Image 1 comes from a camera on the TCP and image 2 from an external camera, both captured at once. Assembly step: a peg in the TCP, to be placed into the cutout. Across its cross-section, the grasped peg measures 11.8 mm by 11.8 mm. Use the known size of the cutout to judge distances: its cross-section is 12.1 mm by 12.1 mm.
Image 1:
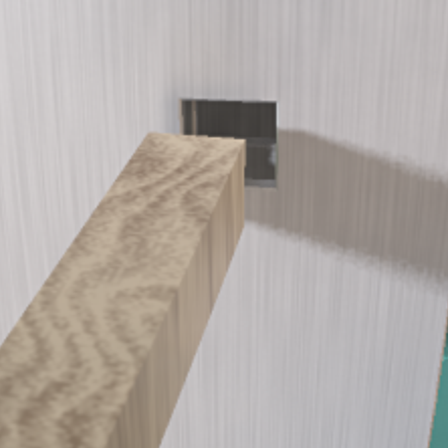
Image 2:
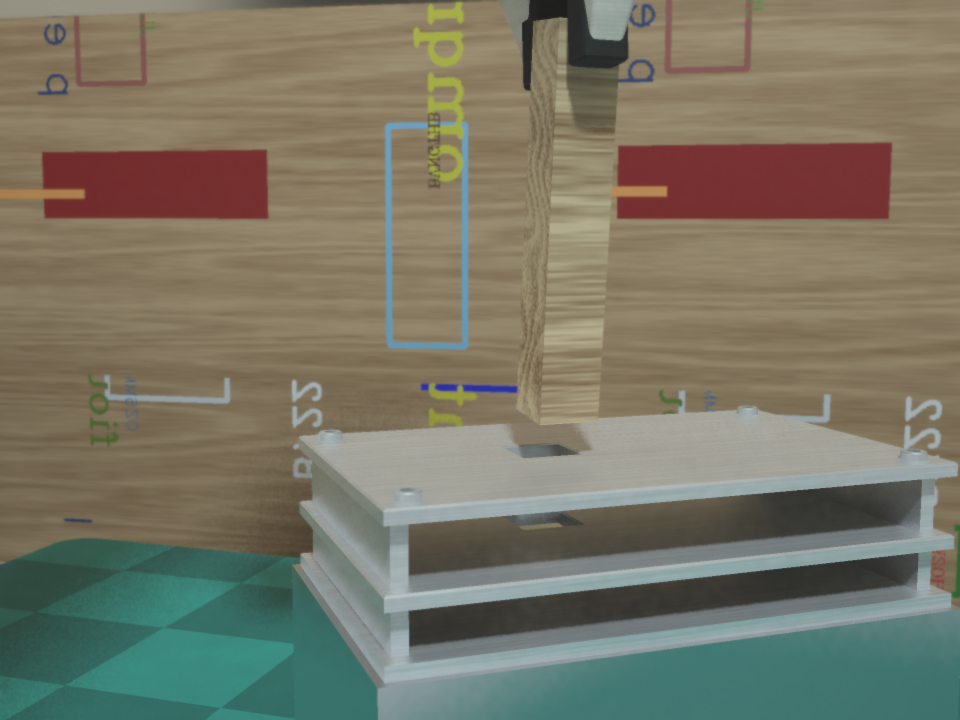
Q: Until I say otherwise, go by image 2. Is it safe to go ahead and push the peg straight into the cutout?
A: Not yet. Swing the peg's rear end 2.3° left and 5.9° to the far side, pivoting on its tip. Move the peg 2.6 mm left and 2.5 mm to the far side. Then push it straight in.
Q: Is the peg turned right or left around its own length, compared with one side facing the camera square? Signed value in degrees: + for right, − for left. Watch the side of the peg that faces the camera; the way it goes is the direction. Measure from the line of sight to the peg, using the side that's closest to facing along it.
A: +24.2
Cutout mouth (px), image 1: [228, 145]
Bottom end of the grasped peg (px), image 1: [196, 179]
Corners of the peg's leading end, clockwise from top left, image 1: [148, 131], [244, 139], [244, 226], [151, 217]
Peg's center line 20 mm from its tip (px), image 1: [154, 262]
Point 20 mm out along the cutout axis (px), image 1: [213, 220]
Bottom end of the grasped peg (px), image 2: [556, 415]
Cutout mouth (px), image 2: [542, 450]
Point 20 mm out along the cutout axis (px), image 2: [543, 347]
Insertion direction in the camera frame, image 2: [0.00, 0.99, 0.12]
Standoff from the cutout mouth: 7.3 mm
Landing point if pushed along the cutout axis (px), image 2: [556, 452]
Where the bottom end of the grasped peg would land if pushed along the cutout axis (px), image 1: [203, 154]
